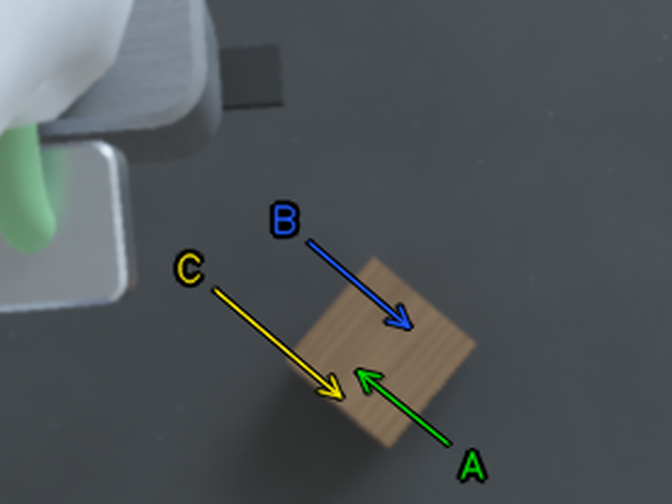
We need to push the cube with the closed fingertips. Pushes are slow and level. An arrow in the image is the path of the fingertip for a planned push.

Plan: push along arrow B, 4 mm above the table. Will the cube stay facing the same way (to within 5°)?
No.
